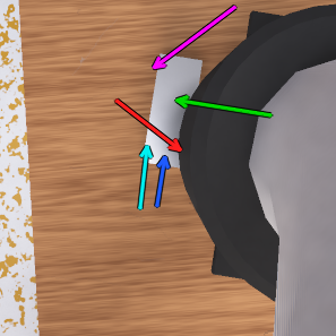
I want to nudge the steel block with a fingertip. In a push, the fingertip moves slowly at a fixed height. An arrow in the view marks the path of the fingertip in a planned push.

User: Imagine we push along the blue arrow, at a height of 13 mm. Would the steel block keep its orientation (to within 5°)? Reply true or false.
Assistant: true
